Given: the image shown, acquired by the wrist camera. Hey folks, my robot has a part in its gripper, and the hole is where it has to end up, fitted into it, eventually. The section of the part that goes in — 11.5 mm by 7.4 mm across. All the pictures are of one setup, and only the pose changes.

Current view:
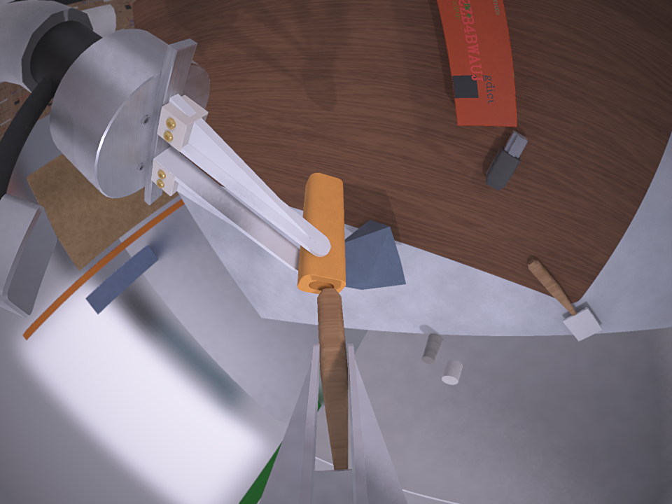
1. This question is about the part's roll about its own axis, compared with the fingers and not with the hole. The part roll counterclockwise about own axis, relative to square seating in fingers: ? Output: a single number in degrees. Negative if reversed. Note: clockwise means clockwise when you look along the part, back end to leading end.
0.2
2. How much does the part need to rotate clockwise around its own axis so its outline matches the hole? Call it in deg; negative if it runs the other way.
21.2
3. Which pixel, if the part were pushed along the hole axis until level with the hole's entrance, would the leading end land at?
(328, 287)
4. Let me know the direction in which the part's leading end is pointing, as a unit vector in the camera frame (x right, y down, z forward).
[-0.06, -0.76, 0.65]

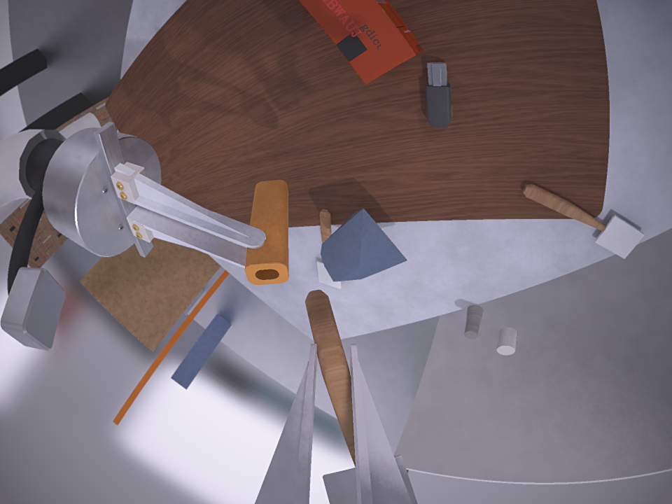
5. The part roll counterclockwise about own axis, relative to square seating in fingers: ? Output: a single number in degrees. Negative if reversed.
0.0
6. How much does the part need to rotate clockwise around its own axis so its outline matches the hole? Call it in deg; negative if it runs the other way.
0.0
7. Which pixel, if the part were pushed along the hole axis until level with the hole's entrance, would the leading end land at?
(313, 271)
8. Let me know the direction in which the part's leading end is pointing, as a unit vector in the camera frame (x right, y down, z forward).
[-0.24, -0.73, 0.64]
